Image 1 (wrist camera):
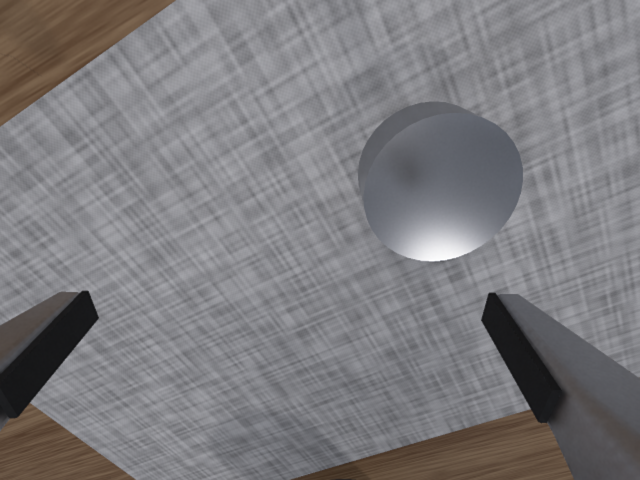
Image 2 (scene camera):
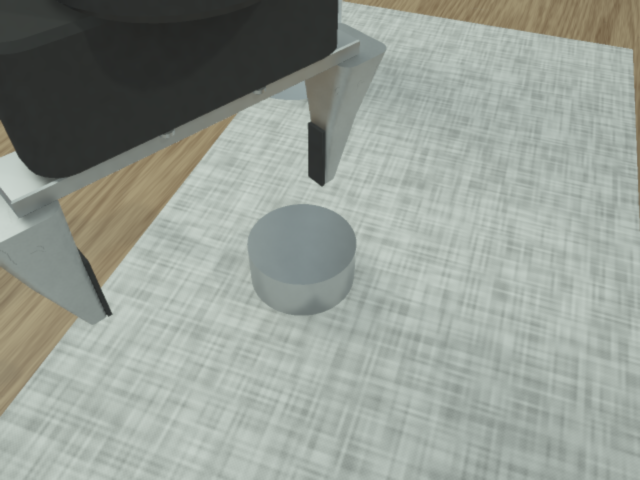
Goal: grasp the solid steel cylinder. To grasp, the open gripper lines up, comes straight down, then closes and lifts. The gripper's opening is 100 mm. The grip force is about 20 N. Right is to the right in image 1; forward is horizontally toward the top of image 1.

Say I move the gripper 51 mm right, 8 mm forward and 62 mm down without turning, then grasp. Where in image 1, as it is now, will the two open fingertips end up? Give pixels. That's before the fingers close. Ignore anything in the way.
(304, 189) and (558, 190)

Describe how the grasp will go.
It's held firmly, and lifts cleanly.
